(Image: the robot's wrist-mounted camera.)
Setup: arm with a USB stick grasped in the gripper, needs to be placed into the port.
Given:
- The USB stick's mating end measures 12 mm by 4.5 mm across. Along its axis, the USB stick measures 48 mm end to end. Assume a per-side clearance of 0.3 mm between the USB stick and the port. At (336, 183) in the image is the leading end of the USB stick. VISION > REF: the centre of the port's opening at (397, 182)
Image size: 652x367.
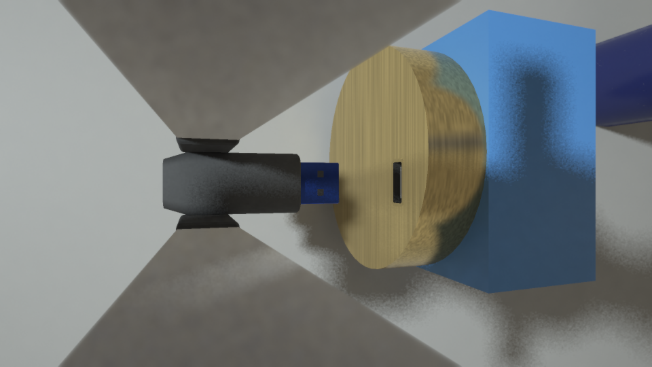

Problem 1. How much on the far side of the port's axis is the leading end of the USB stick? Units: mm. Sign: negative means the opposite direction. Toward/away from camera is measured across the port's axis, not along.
3.1
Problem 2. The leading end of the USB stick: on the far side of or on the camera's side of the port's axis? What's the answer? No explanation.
Far side
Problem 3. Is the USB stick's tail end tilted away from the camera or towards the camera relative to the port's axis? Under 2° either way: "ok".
Away
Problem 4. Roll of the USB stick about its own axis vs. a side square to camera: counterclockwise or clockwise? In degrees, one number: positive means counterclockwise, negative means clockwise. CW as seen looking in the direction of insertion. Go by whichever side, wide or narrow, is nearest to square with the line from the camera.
0
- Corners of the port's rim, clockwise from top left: (393, 162), (401, 161), (401, 203), (393, 202)
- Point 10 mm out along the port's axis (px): (367, 182)
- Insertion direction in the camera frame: [0.94, 0.00, 0.33]
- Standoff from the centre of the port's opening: 18.8 mm
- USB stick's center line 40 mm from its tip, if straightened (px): (196, 183)
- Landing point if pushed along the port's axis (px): (392, 183)
